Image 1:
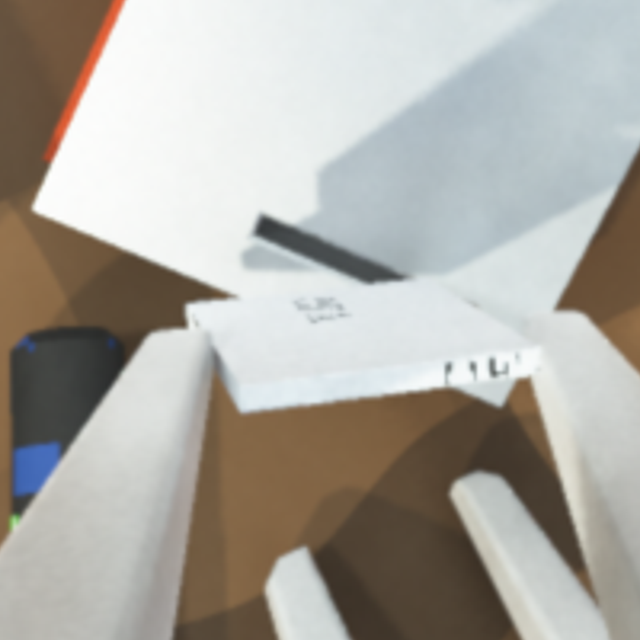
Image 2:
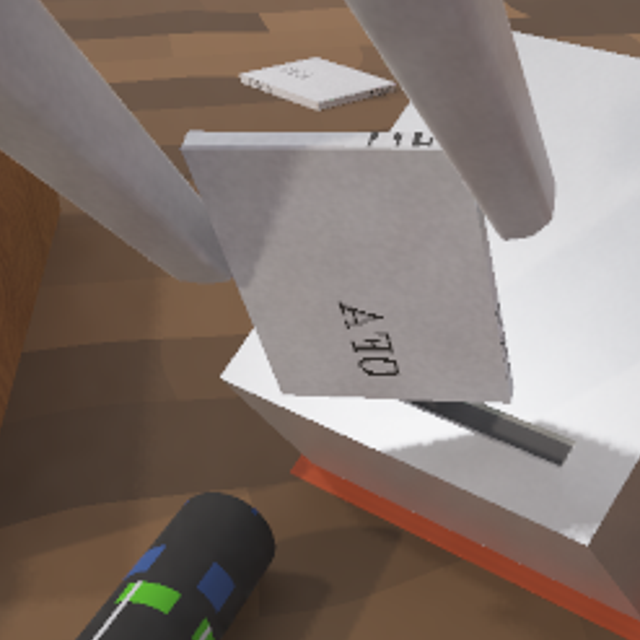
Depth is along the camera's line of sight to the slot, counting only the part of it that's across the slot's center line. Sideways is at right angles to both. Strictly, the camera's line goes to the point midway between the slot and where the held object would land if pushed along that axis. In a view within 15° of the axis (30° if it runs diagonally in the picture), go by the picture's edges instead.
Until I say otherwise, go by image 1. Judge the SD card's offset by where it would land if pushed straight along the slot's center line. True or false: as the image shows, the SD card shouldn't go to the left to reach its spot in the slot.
True
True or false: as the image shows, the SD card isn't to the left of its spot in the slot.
False
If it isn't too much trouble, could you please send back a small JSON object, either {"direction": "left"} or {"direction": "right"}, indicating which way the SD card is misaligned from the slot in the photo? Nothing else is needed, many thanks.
{"direction": "left"}
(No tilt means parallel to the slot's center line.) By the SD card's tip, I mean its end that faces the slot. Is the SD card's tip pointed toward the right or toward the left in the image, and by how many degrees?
Toward the left, 13°
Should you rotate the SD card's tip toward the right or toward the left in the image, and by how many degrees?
Toward the right, 13°
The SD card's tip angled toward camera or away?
away
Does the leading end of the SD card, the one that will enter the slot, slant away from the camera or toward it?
away
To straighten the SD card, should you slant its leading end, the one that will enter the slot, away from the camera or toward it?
toward
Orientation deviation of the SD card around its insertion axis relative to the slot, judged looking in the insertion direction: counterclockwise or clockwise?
counterclockwise
